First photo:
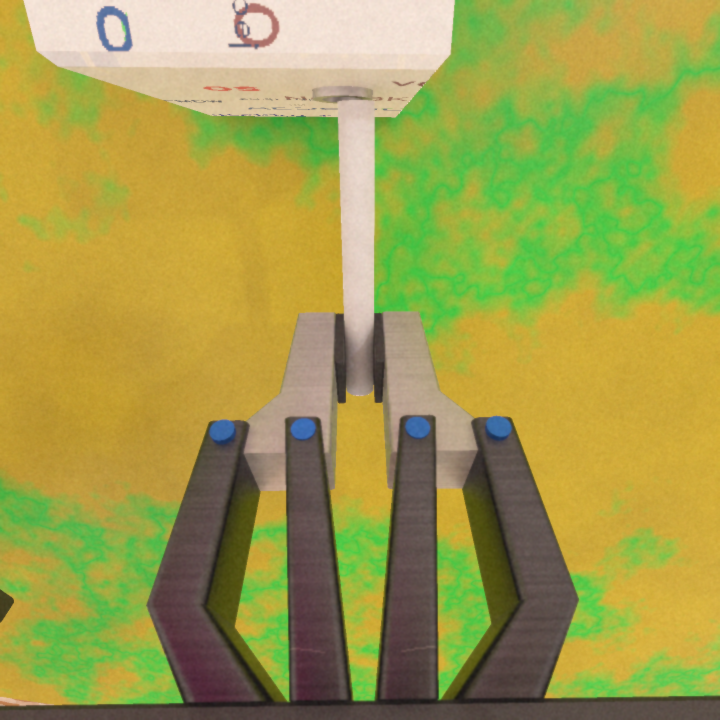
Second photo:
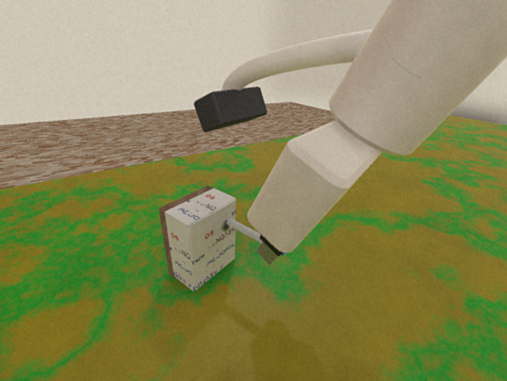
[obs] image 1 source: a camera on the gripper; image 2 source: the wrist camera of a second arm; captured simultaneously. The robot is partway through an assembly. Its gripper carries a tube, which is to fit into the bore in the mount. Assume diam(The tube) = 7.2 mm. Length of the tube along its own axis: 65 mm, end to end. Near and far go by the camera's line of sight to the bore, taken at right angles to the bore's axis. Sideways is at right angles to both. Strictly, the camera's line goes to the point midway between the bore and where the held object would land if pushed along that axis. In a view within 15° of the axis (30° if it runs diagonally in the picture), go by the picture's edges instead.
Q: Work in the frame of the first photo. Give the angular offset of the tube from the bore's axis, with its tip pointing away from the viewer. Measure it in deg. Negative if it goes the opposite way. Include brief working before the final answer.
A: Tip at [356, 101]
50 mm back along its center line: [359, 337]
If it were straight, that would be at [355, 340]
The difference has a component of 2.8 px away from the viewer
At about 1.54 px/mm, that's 2.8 / 1.54 = 1.8 mm
Its rear end leans asin(1.8 / 50) = 2° that way, so its tip points toward the viewer
Answer: -2
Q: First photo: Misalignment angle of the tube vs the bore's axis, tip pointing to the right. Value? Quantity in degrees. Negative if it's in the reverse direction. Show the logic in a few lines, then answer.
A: Tip at [356, 101]
50 mm back along its center line: [359, 337]
If it were straight, that would be at [355, 340]
The difference has a component of 3.7 px to the right
At about 4.08 px/mm, that's 3.7 / 4.08 = 0.9 mm
Its rear end leans asin(0.9 / 50) = 1° that way, so its tip points to the left
Answer: -1
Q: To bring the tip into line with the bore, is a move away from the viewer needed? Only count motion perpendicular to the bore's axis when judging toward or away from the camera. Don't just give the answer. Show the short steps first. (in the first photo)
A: The first photo: tip at [356, 101], bore at [342, 99]
The second photo: tip at [229, 221], bore at [226, 226]
Let g be the gap along the axis, d the offset away from the first photo's camera, and s the offset to the right in the first photo
s ≈ 2.7 mm
In the first photo it looks 0.3 mm out along the axis: 0.99 g + 0.11 d = 0.3
In the second photo it looks -5.1 mm across the axis (down is positive): 0.72 d - 0.7 s = -5.1
Solving: g = 0.8 mm, d = -4.5 mm
Answer: Yes
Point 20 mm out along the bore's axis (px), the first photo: [343, 204]
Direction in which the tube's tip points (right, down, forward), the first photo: [-0.01, -0.89, -0.45]
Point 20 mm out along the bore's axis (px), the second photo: [242, 234]
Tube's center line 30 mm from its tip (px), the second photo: [253, 234]
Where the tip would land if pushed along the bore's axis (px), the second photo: [228, 221]
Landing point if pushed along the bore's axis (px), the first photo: [356, 96]
